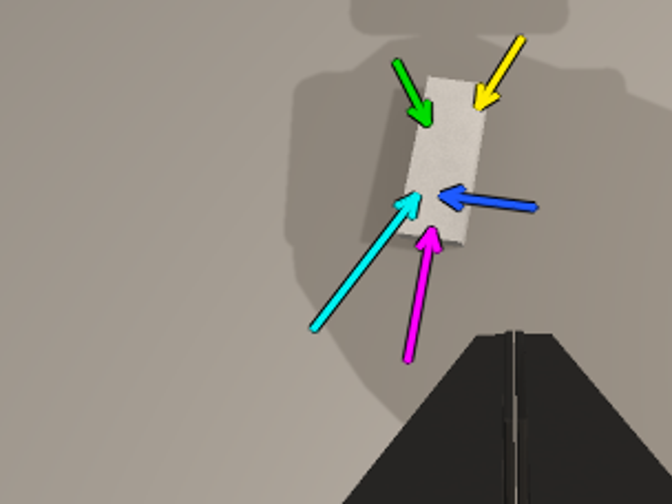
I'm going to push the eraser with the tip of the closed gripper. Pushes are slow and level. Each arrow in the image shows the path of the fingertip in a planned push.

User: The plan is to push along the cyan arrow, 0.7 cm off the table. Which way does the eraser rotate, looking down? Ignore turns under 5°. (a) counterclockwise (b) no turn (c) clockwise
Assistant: a
